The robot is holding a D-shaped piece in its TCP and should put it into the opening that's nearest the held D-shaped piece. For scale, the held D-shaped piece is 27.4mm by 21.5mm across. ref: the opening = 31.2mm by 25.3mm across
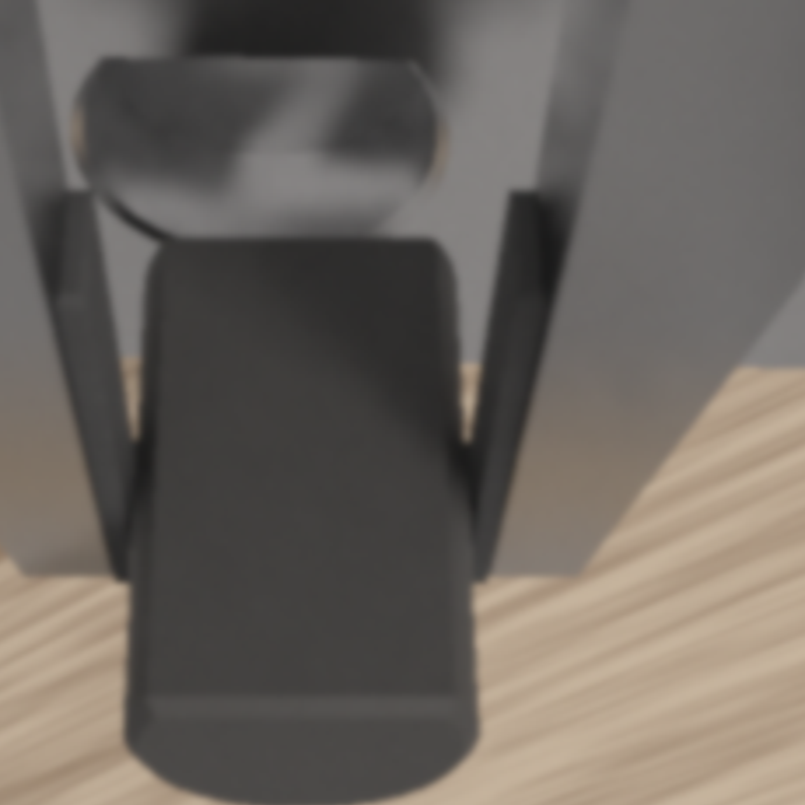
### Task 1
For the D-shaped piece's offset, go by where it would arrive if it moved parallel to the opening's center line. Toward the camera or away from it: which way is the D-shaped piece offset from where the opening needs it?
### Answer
Away
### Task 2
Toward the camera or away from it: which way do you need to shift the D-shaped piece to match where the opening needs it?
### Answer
Toward
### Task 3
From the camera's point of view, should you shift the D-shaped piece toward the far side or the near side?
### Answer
The near side
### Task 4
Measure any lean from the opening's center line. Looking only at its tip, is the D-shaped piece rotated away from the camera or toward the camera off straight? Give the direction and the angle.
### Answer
Away from the camera, 2°
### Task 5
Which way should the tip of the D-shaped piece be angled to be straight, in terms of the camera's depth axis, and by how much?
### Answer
Toward the camera, 2°
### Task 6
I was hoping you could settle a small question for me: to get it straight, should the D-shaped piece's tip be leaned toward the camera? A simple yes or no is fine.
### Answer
Yes
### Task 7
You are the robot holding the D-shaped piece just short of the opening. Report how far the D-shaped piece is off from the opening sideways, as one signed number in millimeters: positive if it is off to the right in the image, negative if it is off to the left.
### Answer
+4 mm
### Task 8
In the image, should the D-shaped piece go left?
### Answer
Yes
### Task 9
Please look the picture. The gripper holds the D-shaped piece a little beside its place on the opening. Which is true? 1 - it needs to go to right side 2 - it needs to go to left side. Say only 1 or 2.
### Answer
2
